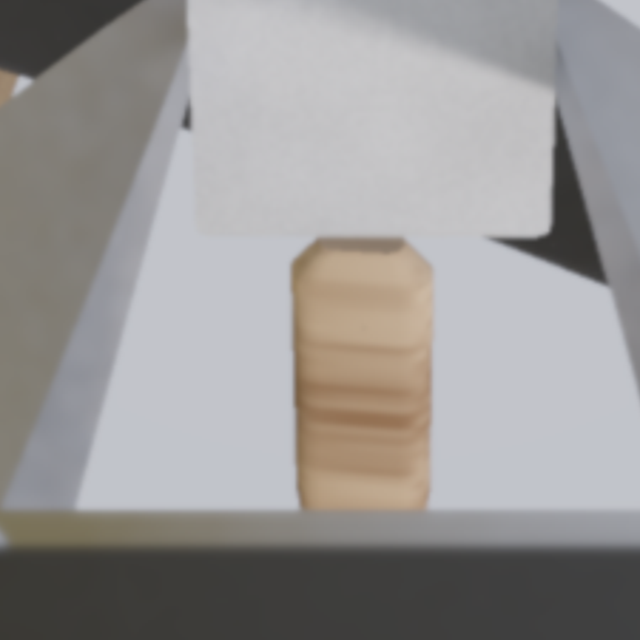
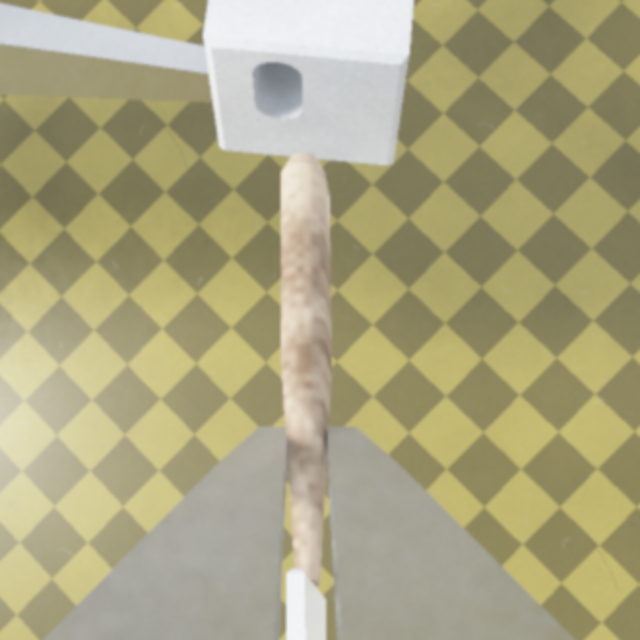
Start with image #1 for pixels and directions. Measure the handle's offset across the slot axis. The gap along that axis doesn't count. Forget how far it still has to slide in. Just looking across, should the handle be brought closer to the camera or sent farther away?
closer
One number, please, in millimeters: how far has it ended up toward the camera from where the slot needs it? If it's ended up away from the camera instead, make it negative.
-5.7 mm
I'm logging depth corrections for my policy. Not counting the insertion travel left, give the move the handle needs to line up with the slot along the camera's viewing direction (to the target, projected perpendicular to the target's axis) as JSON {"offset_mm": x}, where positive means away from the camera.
{"offset_mm": -5.7}
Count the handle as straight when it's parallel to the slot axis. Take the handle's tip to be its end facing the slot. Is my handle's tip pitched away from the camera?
No.
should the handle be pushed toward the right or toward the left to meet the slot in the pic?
toward the right
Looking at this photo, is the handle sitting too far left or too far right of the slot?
It's sitting too far left.
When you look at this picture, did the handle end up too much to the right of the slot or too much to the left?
left
